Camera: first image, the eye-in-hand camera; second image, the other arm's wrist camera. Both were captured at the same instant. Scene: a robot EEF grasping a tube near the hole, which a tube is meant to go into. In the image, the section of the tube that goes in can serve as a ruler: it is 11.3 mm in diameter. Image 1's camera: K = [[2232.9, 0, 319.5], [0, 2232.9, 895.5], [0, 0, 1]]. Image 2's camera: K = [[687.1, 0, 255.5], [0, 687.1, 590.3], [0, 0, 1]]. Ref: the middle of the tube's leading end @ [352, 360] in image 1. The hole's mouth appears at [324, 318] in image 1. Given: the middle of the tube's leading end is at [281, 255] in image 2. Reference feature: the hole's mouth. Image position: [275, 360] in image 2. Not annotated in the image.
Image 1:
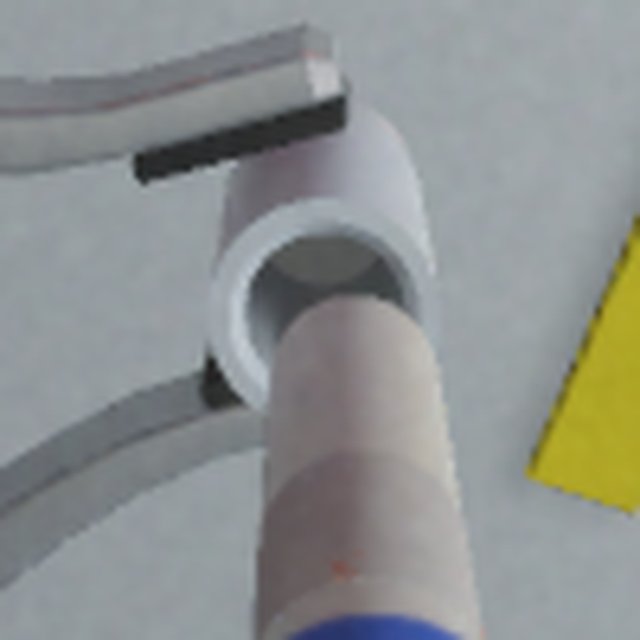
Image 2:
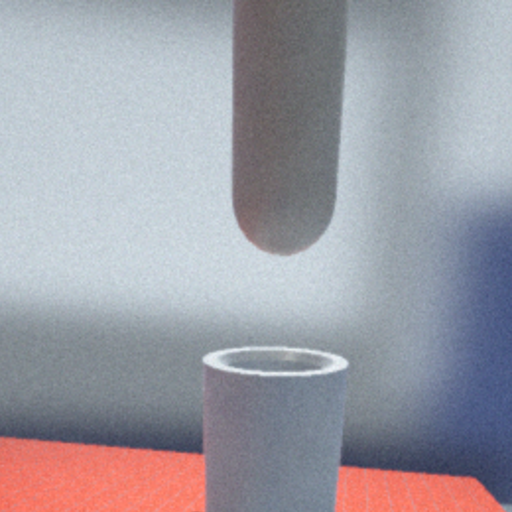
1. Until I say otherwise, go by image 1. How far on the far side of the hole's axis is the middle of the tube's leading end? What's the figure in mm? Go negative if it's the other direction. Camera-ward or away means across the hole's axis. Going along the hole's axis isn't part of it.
0
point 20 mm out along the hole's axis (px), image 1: [325, 400]
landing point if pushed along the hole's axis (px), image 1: [350, 316]

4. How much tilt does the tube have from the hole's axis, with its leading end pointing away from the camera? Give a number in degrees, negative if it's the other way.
0
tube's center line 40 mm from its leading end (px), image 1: [363, 574]
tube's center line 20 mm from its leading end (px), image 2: [290, 28]

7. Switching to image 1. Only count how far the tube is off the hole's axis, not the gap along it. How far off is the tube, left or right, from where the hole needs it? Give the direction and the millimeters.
2 mm right

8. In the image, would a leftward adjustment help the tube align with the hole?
Yes
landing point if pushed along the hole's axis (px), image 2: [278, 357]
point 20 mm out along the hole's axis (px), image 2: [282, 159]
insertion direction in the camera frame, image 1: [0.00, -0.49, 0.87]
